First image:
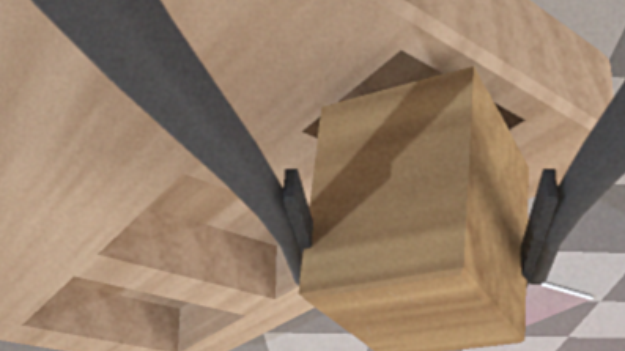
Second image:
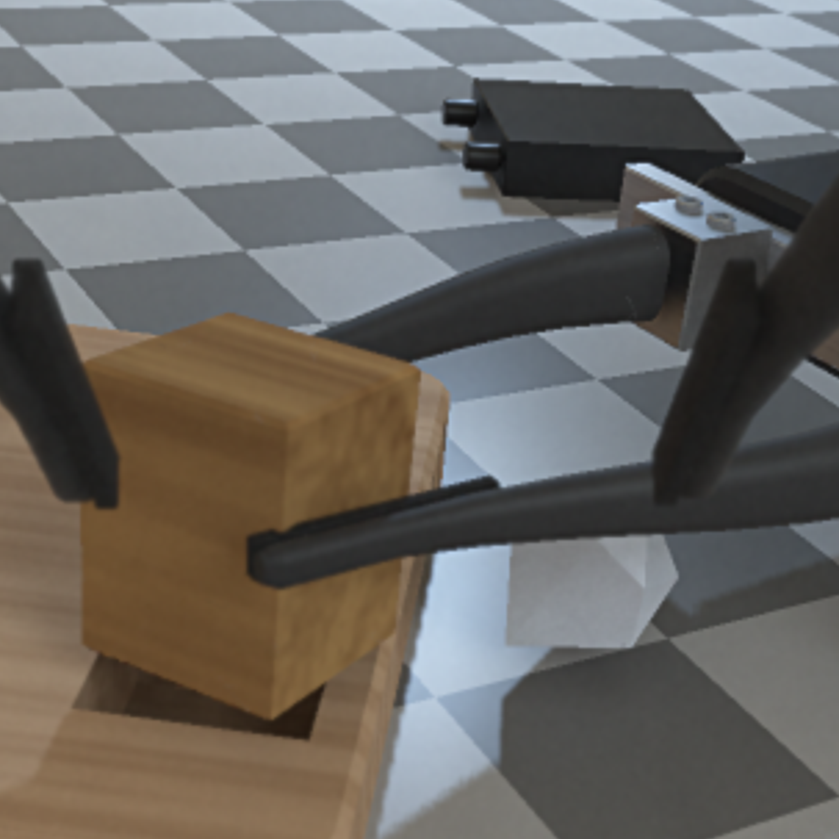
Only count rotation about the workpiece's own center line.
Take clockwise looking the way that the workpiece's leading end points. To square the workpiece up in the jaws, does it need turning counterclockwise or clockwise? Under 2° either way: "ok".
clockwise

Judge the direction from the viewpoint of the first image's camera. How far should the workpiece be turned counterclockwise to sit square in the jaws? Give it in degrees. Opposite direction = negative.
-25
